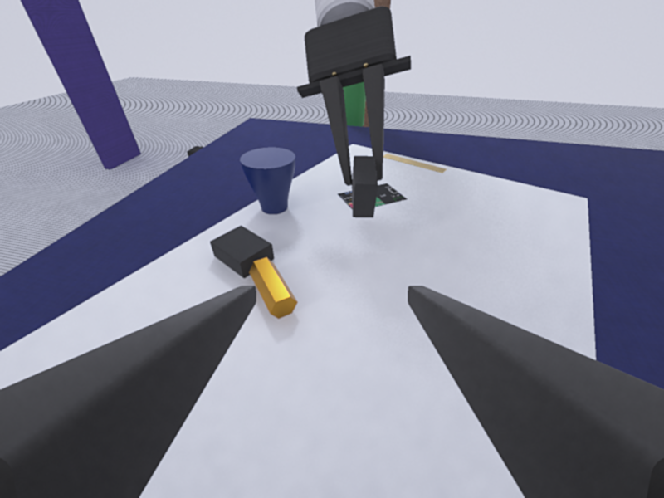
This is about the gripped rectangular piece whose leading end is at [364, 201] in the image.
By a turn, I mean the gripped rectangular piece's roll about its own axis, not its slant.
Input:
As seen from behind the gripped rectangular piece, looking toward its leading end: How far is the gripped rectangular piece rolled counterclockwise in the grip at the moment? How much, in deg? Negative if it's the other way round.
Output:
16

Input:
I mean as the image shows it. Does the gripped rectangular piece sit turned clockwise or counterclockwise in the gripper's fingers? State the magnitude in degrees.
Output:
Clockwise, 16°

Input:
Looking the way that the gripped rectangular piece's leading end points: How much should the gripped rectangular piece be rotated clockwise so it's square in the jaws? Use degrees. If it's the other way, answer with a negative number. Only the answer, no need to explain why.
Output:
16
